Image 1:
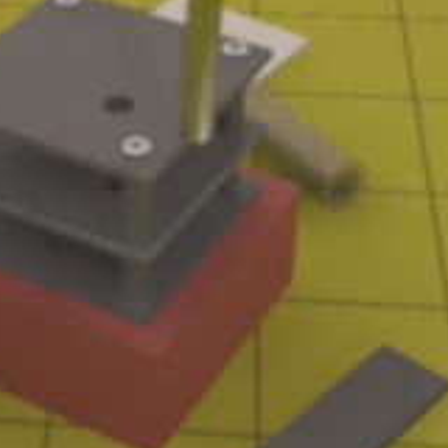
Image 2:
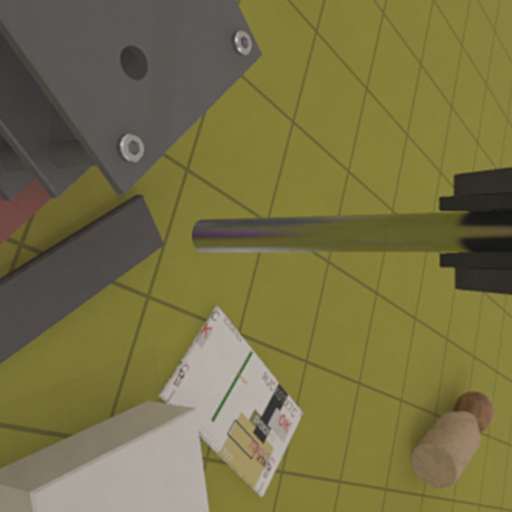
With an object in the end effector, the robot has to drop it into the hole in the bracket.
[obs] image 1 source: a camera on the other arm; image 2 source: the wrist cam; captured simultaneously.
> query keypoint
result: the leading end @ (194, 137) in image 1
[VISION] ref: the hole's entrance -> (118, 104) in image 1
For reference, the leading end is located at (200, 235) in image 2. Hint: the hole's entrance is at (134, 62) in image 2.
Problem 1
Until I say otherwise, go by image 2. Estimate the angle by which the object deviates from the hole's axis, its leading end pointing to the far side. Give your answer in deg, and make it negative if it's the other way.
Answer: -2

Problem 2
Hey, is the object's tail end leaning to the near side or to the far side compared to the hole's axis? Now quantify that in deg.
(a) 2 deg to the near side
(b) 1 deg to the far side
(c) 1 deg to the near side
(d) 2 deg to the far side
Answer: d

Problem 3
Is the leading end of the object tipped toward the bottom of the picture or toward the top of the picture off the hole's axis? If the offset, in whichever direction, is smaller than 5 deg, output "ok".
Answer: ok
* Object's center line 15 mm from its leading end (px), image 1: (200, 56)
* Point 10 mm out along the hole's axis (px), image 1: (118, 57)
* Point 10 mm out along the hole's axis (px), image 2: (176, 55)
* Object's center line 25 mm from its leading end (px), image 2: (327, 233)
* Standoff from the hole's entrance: 11.8 mm
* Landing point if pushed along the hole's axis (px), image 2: (150, 236)
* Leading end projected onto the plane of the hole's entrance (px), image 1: (191, 196)

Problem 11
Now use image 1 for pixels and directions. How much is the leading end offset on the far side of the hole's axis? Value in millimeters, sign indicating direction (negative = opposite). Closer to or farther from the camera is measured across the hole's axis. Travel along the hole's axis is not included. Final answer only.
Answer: -26.8

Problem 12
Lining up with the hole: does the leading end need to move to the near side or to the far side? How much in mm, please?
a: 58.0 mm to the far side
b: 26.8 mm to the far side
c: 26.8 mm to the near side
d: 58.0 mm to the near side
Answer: b

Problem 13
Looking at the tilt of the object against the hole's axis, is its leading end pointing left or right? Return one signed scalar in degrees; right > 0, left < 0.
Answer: -2
